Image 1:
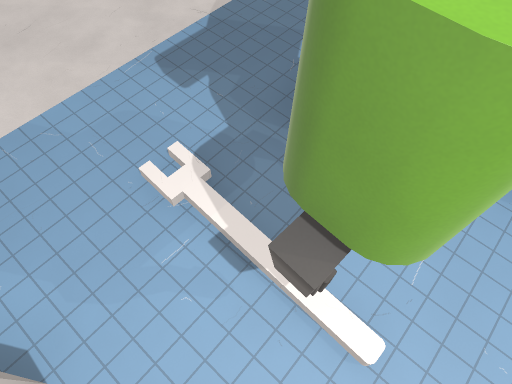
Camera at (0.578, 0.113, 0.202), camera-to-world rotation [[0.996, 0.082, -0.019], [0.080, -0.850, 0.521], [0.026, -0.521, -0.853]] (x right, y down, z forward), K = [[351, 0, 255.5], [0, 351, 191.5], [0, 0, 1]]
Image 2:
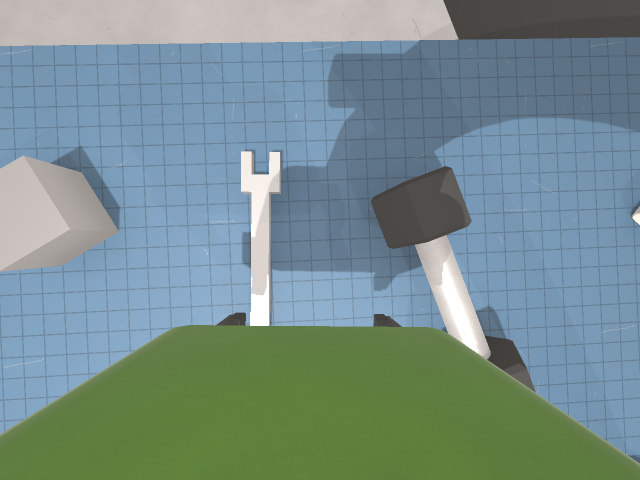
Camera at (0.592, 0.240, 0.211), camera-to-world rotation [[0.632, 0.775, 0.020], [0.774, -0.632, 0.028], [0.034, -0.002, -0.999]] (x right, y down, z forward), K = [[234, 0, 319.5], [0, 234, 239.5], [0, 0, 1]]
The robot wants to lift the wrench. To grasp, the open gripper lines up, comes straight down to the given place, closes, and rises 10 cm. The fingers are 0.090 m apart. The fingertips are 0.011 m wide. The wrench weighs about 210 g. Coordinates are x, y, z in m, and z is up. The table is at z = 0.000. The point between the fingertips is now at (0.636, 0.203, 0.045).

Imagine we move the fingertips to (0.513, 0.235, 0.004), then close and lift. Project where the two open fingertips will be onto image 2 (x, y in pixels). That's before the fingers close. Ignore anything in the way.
(197, 173) and (301, 176)

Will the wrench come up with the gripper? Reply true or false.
true

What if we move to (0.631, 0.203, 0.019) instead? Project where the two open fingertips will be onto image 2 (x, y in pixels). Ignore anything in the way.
(250, 306) and (361, 307)

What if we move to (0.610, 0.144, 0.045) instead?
(155, 347) and (286, 348)

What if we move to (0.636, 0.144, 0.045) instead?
(178, 377) and (309, 377)
